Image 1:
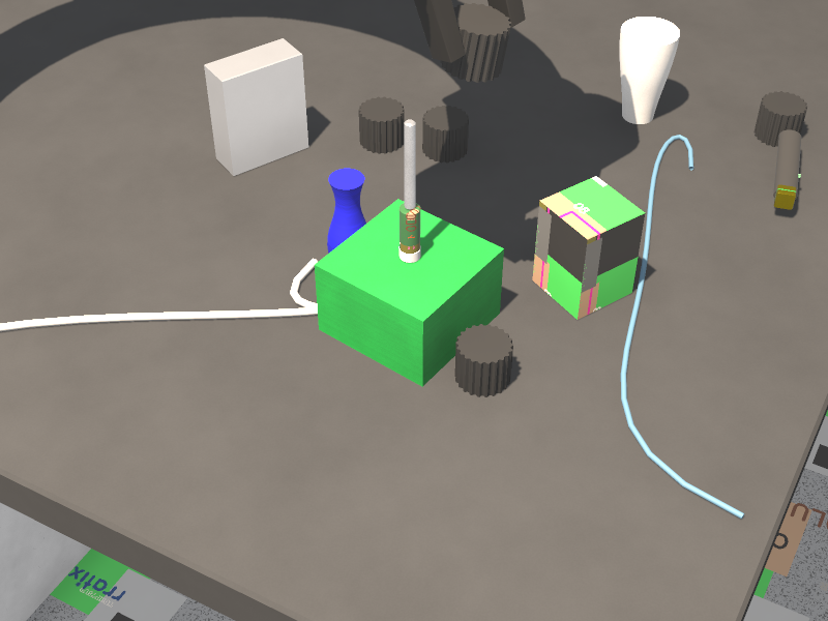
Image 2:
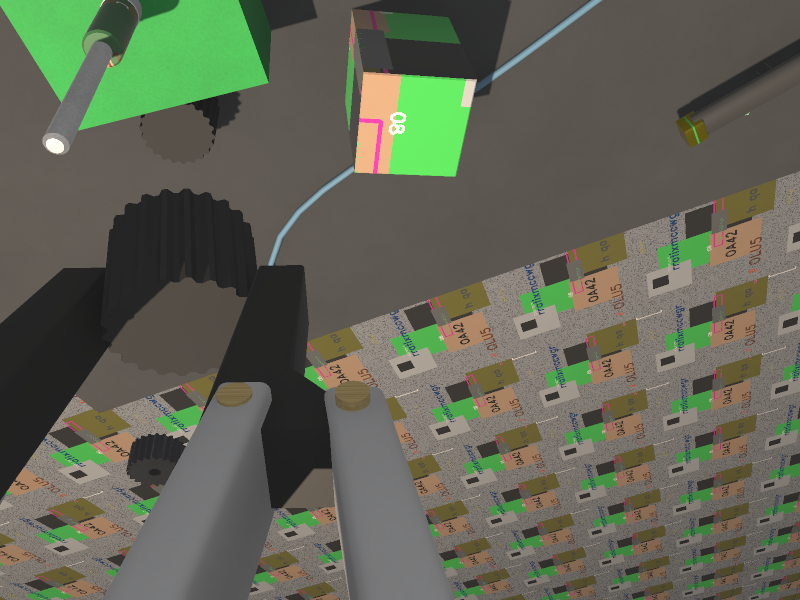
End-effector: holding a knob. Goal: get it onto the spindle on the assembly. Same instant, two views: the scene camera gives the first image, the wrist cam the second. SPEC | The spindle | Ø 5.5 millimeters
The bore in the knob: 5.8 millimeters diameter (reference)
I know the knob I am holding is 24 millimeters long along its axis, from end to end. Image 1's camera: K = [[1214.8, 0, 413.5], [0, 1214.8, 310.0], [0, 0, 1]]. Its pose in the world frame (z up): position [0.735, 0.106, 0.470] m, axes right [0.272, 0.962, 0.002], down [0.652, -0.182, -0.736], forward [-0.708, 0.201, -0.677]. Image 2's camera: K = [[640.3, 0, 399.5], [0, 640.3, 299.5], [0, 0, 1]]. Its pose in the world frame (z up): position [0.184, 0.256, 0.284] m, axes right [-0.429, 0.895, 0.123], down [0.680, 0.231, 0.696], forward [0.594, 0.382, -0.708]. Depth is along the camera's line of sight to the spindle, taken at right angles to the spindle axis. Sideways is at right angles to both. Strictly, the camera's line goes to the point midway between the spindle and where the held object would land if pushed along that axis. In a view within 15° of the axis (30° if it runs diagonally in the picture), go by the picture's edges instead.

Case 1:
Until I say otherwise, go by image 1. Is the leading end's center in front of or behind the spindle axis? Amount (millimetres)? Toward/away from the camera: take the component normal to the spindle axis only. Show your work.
Image 1: leading end at (470, 65), spindle at (409, 121)
Image 2: leading end at (183, 242), spindle at (55, 146)
Let g be the gap along the axis, d the offset away from image 1's camera, and s the offset to the right in image 1
s ≈ 27.7 mm
In image 1 it looks 25.5 mm out along the axis: 0.83 g + 0.56 d - 0.02 s = 25.5
In image 2 it looks 6.5 mm out along the axis: 0.59 g - 0.81 d + 0.06 s = 6.5
Solving: g = 23.7 mm, d = 11.3 mm
Answer: behind, 11.3 mm
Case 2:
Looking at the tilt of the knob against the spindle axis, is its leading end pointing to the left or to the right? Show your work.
Leading end at (470, 65)
20 mm back along its center line: (478, 26)
If it were straight, that would be at (472, 26)
The difference has a component of 6.0 px to the right
At about 2.24 px/mm, that's 6.0 / 2.24 = 2.7 mm
Its back end leans asin(2.7 / 20) = 8° that way, so its leading end points to the left
Answer: left
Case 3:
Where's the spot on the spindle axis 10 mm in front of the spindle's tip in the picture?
(409, 103)
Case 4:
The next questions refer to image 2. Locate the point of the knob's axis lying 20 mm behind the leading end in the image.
(184, 315)
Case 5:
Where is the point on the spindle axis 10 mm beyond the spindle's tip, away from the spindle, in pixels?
(42, 171)
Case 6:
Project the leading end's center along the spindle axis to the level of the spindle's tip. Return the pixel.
(195, 178)
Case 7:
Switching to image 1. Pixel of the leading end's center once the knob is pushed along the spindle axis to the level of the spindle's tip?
(469, 109)
